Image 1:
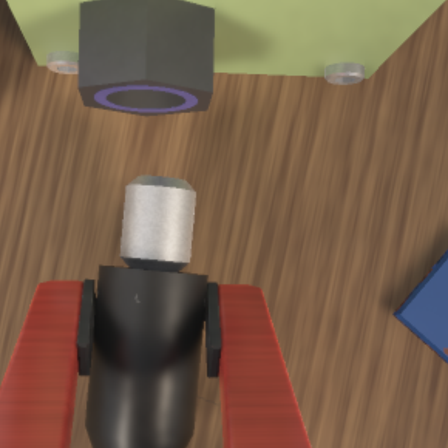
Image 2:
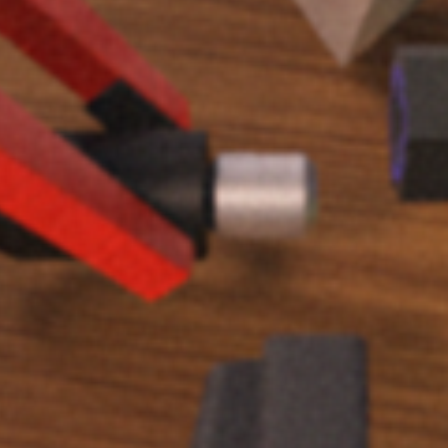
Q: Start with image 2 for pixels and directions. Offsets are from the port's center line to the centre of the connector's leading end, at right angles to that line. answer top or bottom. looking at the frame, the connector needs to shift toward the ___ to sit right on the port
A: top
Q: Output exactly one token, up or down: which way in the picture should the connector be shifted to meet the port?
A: up
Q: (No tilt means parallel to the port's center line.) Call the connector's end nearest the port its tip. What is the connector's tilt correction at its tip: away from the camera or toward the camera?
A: The tip needs 5° away from the camera.
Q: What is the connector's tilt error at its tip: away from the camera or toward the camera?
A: The tip is off by 5° toward the camera.
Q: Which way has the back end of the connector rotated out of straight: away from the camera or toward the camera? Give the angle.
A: Away from the camera, 5°
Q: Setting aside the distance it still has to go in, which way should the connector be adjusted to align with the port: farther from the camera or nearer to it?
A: Nearer
